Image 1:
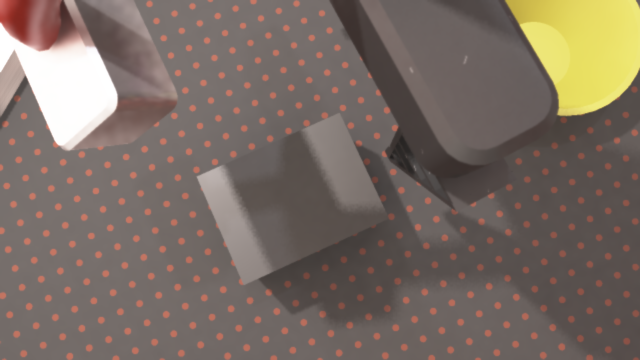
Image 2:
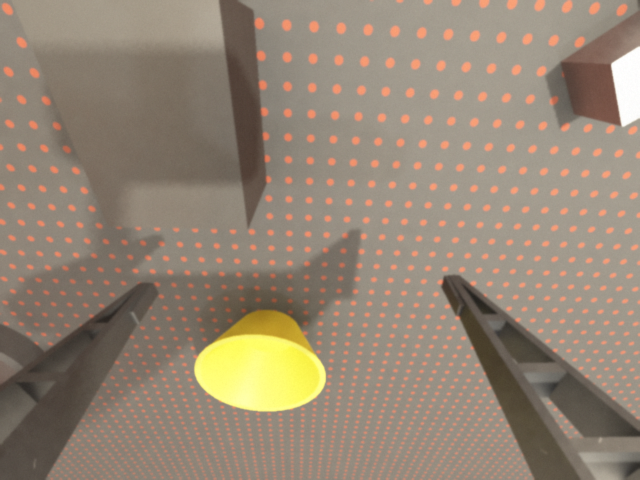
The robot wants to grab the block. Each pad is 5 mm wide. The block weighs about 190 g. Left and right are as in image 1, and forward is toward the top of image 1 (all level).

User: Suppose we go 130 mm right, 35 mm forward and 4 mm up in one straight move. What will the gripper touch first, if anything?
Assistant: Nothing
